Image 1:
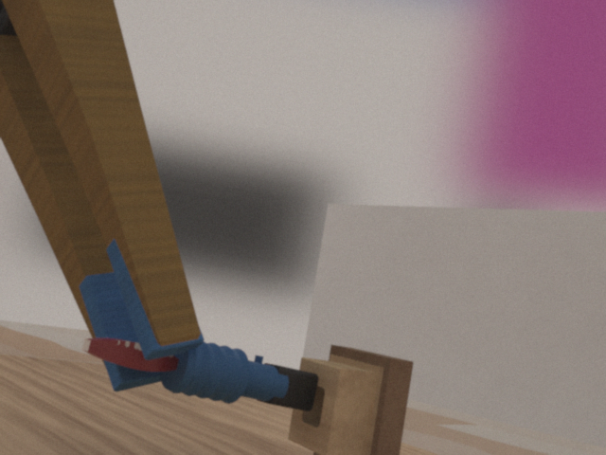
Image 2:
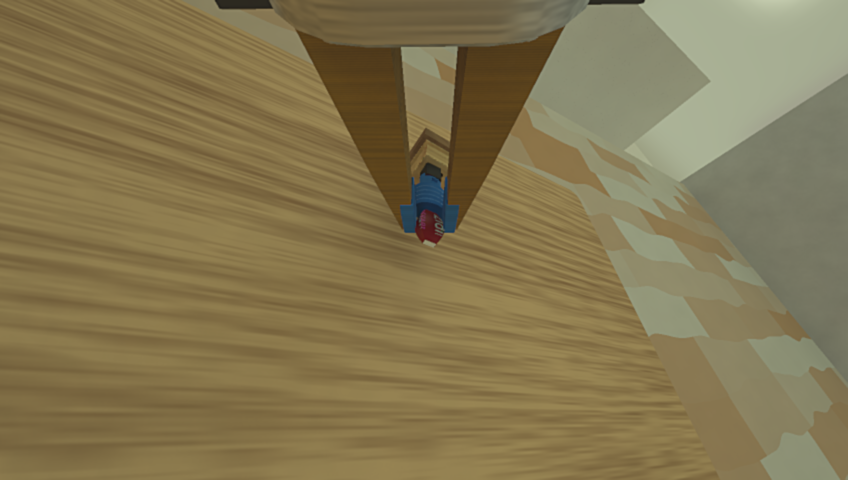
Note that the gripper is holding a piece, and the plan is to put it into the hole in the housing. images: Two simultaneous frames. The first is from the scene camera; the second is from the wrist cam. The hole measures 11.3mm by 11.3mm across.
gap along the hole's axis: 0.8 mm
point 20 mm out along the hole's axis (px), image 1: [250, 398]
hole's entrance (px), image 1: [313, 405]
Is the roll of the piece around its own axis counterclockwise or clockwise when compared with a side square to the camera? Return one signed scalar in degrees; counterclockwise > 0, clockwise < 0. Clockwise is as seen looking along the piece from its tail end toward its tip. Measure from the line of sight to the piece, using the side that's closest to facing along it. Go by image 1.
-1
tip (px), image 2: [430, 171]
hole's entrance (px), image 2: [432, 176]
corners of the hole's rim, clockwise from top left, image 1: [307, 382], [325, 388], [319, 428], [301, 421]
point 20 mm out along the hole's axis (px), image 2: [430, 196]
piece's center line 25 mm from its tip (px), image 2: [430, 194]
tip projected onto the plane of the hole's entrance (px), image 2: [430, 170]
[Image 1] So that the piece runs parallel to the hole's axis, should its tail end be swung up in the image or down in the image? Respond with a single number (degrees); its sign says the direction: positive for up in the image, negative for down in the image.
-4
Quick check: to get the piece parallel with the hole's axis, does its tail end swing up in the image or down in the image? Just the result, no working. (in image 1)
down
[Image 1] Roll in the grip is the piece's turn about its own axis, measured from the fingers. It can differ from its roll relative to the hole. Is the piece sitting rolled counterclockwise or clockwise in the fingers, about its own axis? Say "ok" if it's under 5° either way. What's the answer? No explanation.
clockwise
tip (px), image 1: [306, 391]
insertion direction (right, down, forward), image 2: [0.08, -0.74, 0.67]
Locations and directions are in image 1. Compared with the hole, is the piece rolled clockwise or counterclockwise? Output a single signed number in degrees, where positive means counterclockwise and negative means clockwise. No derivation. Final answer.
+3
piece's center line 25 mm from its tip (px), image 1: [231, 375]
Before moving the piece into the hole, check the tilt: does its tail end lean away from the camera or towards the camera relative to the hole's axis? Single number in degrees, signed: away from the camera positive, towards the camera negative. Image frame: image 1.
-1
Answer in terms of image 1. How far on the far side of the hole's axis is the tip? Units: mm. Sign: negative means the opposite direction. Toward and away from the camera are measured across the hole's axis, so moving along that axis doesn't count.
+3.1
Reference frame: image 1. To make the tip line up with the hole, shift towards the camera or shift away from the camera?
towards
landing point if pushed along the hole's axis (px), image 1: [309, 391]
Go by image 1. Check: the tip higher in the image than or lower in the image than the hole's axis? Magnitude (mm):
3.7 mm higher
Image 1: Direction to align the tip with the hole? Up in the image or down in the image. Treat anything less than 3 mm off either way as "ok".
down
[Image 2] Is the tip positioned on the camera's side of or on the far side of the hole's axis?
camera's side
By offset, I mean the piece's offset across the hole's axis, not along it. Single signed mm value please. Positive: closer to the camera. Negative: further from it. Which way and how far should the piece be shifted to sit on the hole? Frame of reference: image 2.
-4.6
